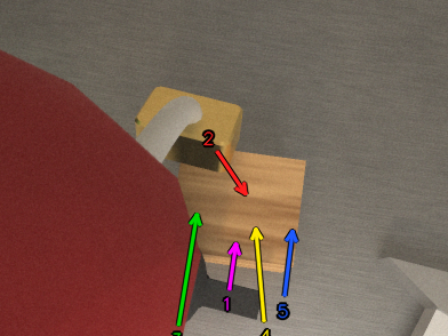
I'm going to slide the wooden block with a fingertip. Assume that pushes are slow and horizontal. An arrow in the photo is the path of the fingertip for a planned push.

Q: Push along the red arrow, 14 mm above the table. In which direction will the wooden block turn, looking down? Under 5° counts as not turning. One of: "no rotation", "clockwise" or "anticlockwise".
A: clockwise
